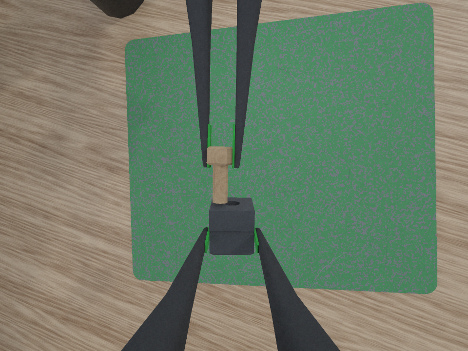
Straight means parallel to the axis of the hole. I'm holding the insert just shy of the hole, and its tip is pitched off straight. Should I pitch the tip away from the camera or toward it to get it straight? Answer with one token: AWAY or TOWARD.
AWAY
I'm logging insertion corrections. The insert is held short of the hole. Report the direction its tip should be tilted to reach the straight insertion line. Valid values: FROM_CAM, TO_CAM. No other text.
FROM_CAM
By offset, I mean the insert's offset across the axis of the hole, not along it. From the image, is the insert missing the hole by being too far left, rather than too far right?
Yes
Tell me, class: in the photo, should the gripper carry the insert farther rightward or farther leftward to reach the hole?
It should carry it farther rightward.
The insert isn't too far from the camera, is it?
No, it isn't.
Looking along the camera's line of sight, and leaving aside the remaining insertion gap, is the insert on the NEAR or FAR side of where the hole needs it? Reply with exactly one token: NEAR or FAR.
NEAR
